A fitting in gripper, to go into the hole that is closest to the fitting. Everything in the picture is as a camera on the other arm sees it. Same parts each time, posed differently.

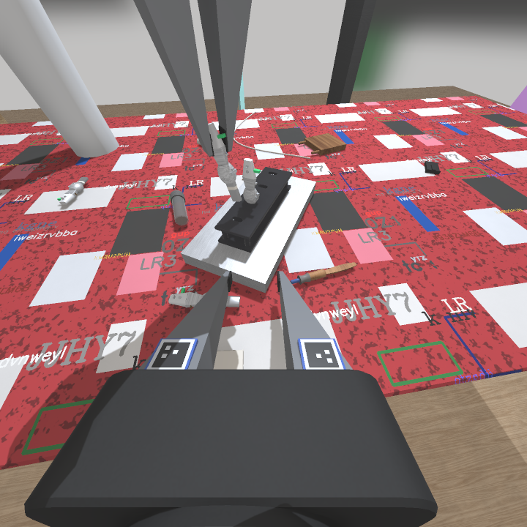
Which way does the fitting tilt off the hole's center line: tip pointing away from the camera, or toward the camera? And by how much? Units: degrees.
Toward, 10°
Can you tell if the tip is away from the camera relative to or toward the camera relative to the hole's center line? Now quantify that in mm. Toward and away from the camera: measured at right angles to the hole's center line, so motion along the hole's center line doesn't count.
Away, 6.4 mm
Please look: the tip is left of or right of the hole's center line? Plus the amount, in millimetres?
Right, 2.2 mm

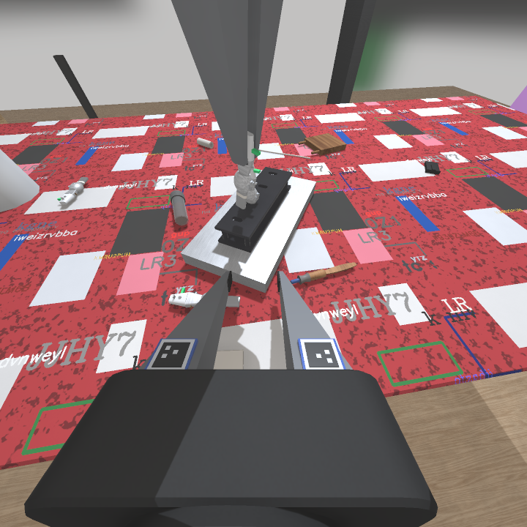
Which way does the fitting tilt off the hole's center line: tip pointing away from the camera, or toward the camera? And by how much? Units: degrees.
Away, 6°
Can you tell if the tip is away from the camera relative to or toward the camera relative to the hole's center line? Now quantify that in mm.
Toward, 2.2 mm
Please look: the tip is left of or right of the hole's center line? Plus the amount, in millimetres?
Right, 4.4 mm

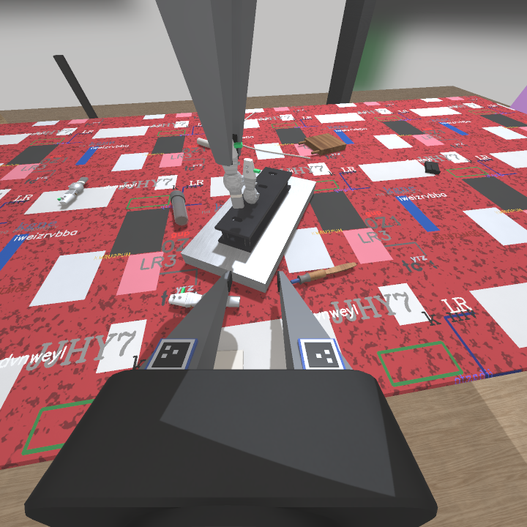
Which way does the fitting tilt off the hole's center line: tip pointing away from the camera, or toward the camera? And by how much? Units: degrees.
Away, 4°
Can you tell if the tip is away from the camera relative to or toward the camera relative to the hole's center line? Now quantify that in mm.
Toward, 4.0 mm
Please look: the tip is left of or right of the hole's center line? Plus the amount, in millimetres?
Right, 2.5 mm

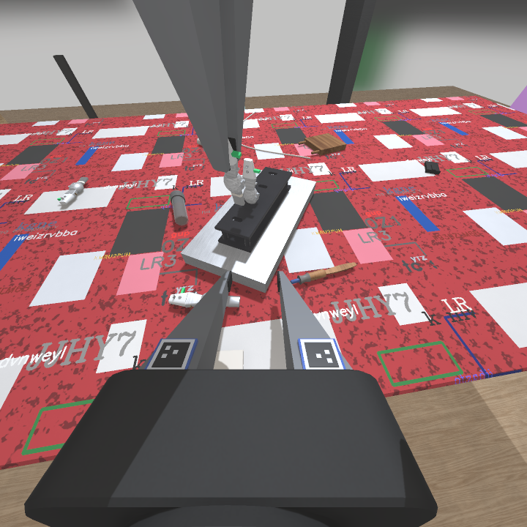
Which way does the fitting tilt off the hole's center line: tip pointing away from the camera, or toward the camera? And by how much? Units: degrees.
Away, 16°
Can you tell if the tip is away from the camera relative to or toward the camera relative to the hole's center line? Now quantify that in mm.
Toward, 2.5 mm
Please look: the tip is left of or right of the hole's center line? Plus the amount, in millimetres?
Right, 3.8 mm
